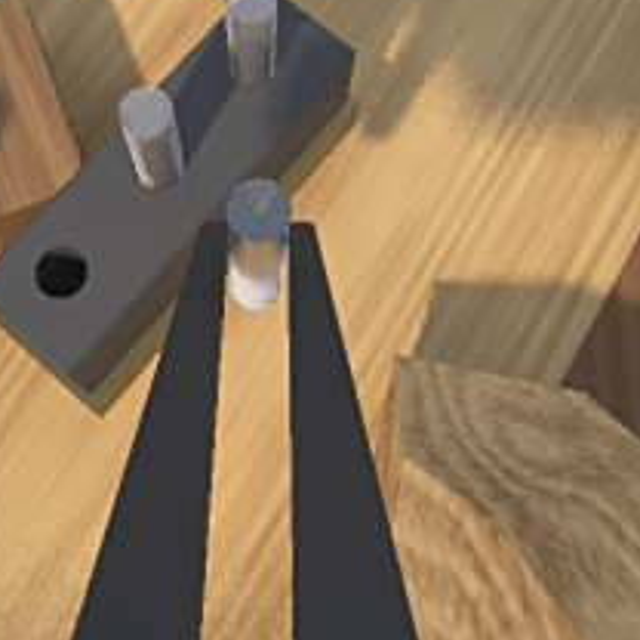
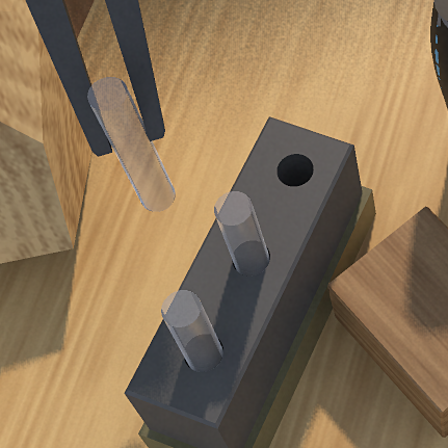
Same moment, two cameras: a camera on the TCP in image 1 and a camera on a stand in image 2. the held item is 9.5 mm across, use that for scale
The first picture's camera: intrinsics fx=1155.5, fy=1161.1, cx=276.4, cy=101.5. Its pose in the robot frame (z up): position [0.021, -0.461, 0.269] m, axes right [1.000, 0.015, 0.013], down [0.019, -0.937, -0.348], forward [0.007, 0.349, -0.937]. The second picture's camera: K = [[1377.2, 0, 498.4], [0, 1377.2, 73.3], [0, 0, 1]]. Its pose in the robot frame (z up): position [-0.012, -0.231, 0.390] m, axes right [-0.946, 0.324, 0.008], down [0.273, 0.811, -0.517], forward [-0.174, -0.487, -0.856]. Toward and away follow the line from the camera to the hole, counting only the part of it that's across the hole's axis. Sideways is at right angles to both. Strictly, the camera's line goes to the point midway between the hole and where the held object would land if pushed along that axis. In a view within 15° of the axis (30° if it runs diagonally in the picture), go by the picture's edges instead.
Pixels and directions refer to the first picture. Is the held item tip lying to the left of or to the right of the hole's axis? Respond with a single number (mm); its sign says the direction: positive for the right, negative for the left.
37.3
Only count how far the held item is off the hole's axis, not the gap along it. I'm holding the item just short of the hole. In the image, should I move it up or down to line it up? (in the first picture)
up
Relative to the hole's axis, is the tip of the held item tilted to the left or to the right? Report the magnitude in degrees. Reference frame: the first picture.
Left, 1 deg
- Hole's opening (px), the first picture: (61, 272)
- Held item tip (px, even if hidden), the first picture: (255, 285)
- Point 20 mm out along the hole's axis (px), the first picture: (43, 248)
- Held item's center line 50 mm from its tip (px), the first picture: (258, 220)
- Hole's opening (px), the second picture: (295, 170)
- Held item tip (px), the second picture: (158, 197)
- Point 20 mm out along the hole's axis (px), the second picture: (286, 135)
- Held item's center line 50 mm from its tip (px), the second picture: (113, 105)
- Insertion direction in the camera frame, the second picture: [-0.01, 0.52, 0.86]
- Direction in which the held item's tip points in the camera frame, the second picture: [0.01, 0.52, 0.85]
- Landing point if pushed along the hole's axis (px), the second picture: (160, 201)
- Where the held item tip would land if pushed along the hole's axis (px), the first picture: (255, 288)
